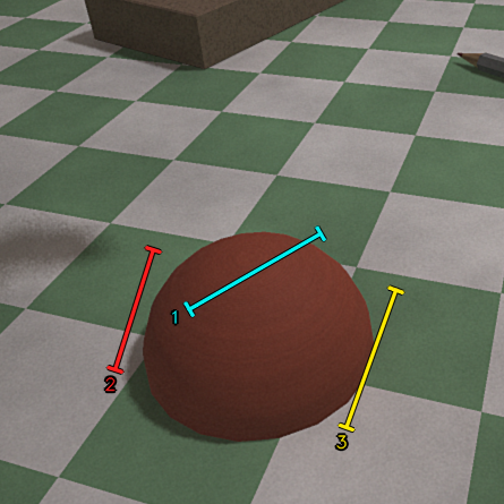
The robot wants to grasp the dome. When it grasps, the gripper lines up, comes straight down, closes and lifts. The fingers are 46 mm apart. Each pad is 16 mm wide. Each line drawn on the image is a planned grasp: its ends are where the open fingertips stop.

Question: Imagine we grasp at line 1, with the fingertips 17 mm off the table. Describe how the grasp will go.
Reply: A finger hits the dome on the way in.
